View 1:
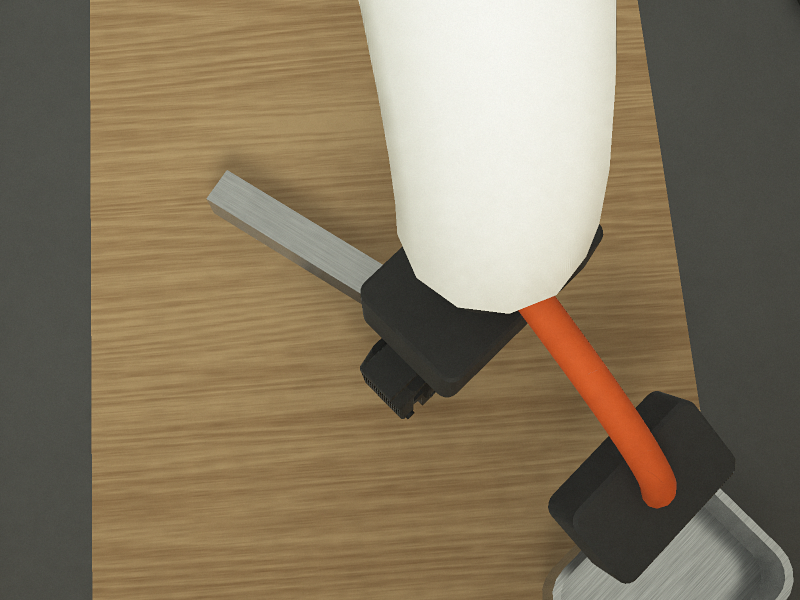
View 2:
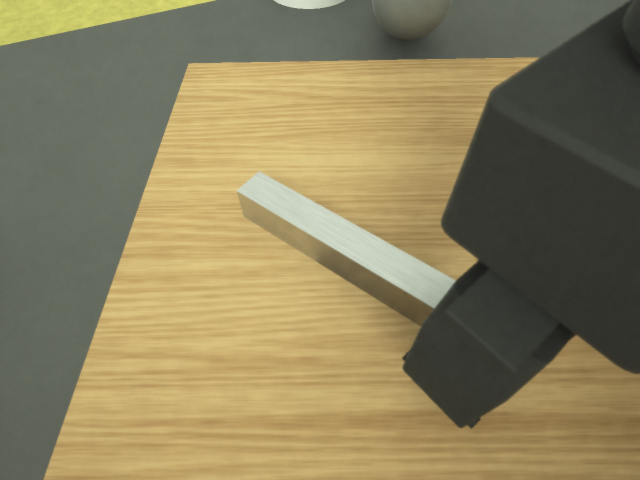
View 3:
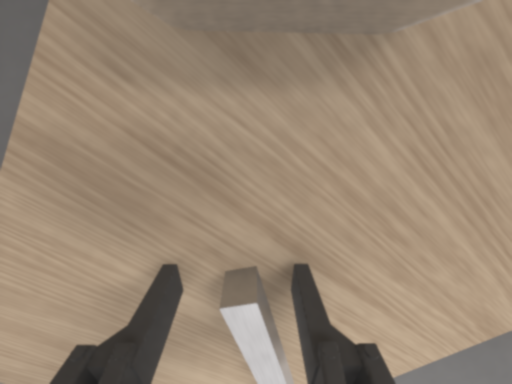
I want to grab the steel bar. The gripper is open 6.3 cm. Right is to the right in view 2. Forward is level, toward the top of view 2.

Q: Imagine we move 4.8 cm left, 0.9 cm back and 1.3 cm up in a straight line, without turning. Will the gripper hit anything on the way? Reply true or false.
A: true
